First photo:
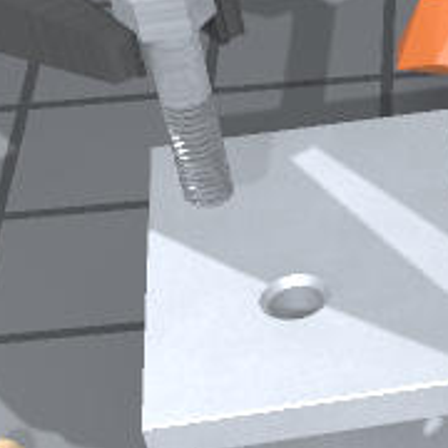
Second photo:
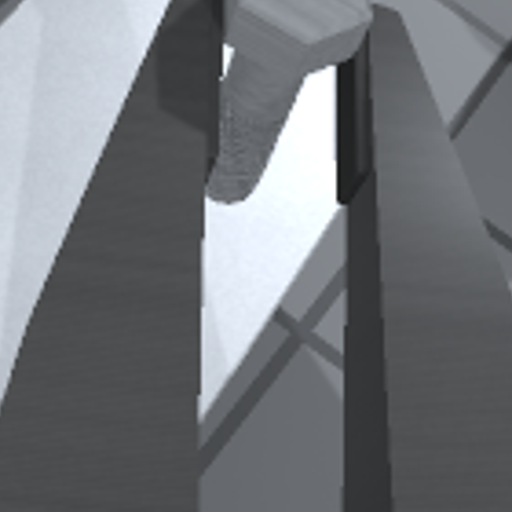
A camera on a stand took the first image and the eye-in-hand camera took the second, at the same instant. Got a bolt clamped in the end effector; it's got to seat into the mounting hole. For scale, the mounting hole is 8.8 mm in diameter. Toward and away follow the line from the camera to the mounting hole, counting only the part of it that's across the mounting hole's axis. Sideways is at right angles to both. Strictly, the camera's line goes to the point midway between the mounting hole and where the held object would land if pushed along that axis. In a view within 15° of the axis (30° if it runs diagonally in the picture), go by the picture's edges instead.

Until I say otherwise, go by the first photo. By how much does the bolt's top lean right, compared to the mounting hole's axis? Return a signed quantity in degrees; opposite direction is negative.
1
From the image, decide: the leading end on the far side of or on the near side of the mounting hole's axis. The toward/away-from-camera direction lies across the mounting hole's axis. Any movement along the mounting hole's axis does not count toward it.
far side
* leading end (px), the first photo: (209, 194)
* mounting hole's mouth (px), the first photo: (295, 297)
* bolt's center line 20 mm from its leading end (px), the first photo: (183, 88)
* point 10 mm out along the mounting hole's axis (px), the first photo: (282, 249)
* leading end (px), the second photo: (225, 175)
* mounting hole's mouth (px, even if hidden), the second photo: (170, 140)
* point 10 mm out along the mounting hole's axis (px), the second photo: (185, 100)
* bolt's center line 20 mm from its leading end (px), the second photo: (260, 86)
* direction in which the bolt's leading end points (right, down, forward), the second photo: [-0.25, 0.55, 0.80]
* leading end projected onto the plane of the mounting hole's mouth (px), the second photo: (197, 233)
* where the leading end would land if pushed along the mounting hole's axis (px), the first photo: (230, 269)
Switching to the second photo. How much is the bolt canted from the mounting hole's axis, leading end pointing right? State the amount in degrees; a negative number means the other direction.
2
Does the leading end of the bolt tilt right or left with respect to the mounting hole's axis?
right
